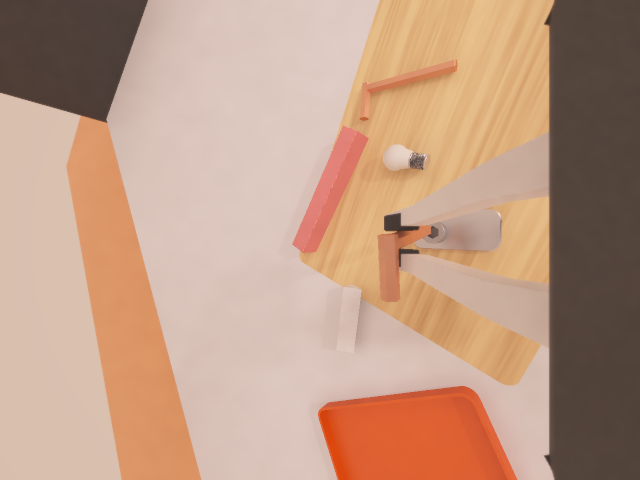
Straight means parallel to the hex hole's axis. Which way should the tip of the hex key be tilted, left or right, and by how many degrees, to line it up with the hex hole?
Right, 3 degrees

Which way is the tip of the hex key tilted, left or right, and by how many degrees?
Left, 3 degrees

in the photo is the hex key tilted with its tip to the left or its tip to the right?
left

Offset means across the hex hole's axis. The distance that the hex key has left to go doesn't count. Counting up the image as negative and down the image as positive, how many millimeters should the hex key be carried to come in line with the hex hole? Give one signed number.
+1.3 mm

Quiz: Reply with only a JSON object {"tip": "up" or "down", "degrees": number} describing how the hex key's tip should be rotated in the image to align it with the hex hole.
{"tip": "down", "degrees": 7}
